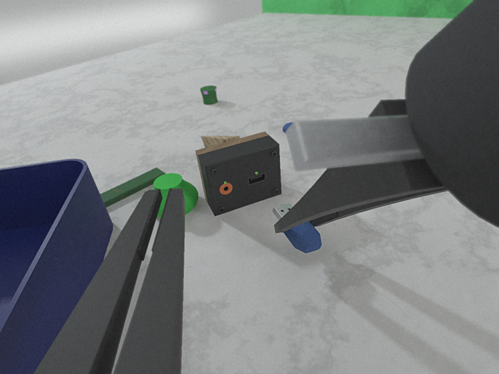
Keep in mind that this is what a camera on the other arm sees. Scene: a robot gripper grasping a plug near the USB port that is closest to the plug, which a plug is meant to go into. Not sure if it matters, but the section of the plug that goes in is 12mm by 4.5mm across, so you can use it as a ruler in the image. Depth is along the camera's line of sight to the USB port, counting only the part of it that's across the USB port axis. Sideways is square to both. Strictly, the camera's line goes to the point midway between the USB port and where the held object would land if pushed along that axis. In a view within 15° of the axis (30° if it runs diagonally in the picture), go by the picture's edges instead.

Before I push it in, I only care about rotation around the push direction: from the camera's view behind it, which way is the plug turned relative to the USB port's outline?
Clockwise

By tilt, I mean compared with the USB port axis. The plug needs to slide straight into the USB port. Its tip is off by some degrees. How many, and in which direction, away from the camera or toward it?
7 degrees, toward the camera.

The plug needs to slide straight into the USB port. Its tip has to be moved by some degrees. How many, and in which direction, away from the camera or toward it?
7 degrees, away from the camera.
